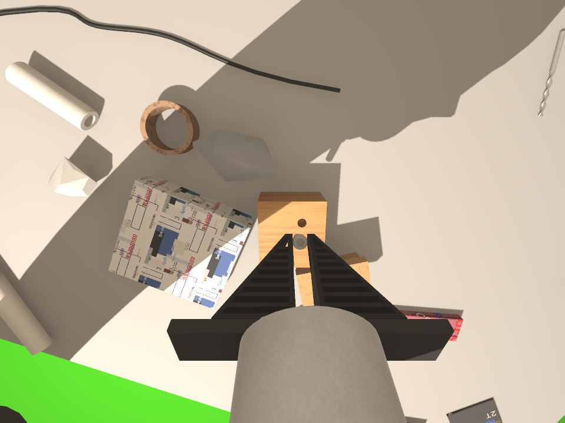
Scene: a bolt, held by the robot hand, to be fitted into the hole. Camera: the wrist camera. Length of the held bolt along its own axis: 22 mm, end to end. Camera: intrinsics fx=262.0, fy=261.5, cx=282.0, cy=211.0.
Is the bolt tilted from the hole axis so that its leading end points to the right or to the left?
left

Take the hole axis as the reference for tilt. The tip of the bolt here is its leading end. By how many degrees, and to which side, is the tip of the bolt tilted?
4° to the left
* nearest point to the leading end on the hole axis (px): (305, 236)
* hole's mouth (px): (302, 223)
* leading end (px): (297, 237)

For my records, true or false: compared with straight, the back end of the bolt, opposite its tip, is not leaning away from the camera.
True
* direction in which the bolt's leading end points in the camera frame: [-0.02, -0.02, 1.00]
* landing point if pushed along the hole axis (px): (294, 223)
